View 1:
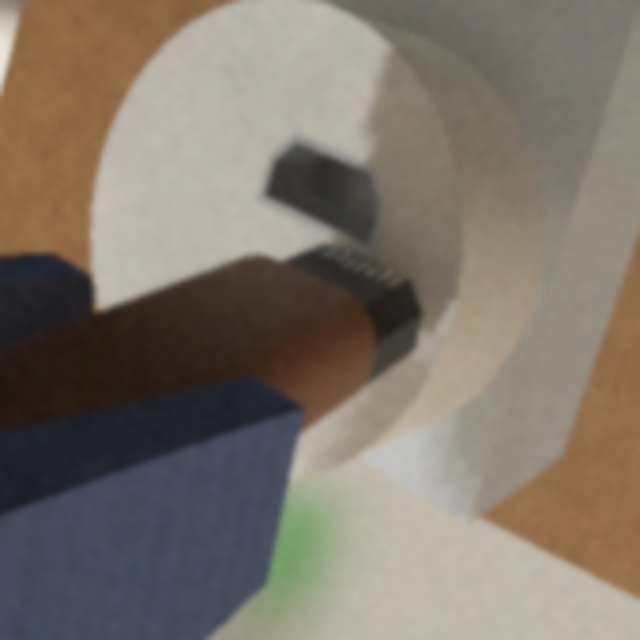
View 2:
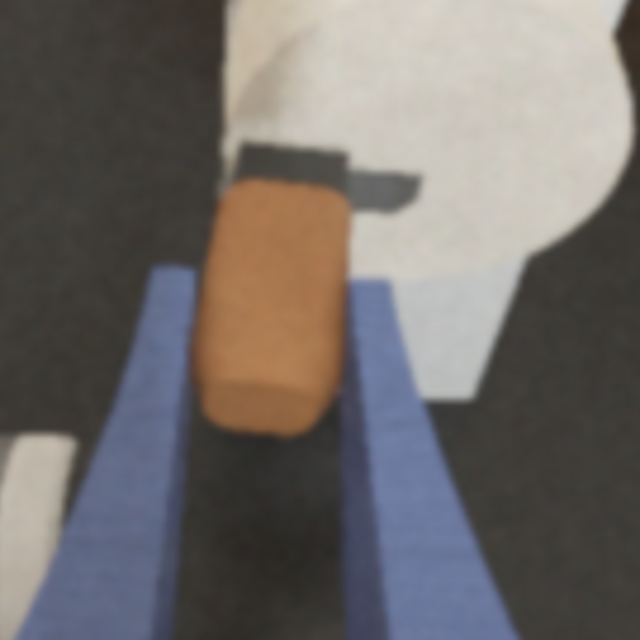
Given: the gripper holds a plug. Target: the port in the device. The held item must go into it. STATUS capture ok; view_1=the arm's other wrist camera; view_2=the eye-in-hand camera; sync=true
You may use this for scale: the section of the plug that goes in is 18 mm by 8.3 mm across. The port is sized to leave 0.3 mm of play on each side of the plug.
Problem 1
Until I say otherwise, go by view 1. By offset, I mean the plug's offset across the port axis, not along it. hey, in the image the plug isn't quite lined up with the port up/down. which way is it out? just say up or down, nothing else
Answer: down
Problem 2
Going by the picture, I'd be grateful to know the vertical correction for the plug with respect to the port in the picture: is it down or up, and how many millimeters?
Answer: Up, 13.2 mm
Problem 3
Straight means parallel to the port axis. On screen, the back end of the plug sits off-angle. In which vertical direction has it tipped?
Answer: Down
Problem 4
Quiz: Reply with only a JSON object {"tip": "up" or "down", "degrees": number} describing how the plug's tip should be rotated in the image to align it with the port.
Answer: {"tip": "down", "degrees": 11}
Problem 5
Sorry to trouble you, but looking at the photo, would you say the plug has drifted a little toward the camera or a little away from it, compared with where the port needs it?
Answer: toward
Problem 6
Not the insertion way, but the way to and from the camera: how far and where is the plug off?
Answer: 7.6 mm too close to the camera
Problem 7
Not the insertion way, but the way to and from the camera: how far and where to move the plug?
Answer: 7.6 mm farther from the camera
